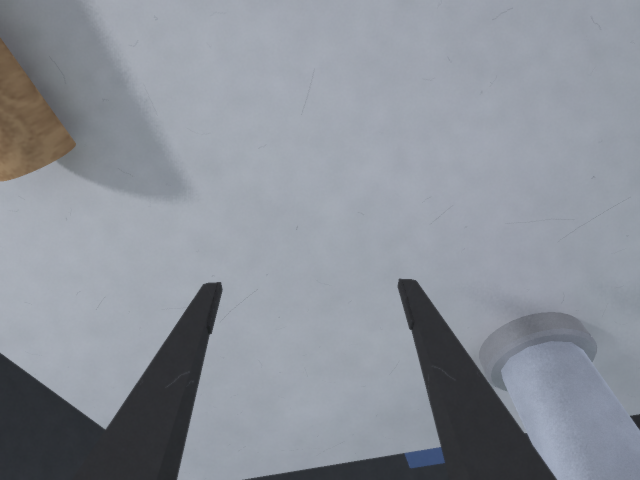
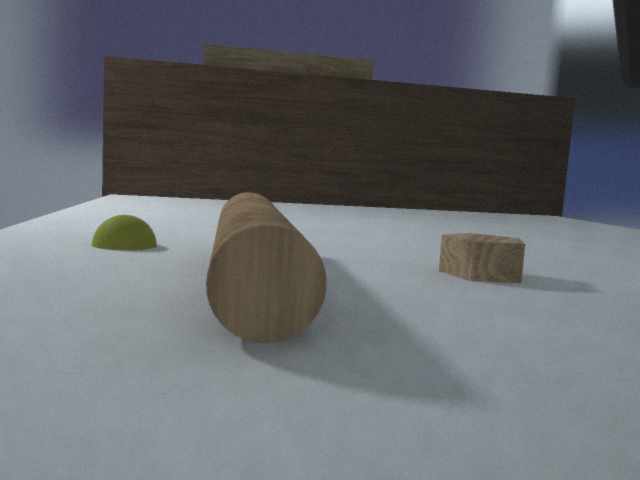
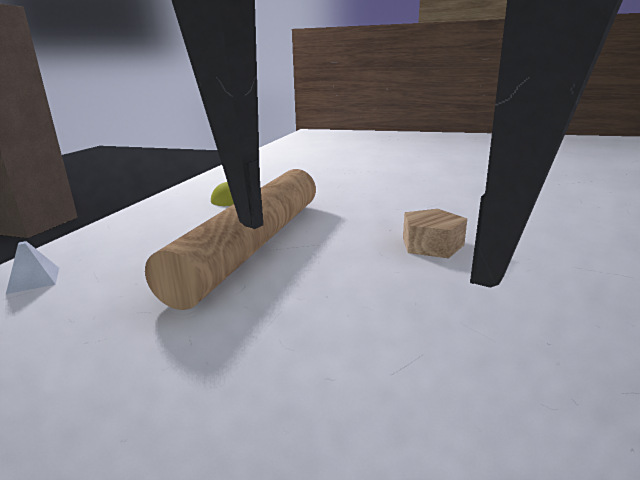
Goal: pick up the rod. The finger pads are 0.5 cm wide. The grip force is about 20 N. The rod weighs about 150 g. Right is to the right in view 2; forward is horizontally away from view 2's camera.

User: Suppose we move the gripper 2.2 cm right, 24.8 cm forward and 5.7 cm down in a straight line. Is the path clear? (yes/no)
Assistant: yes
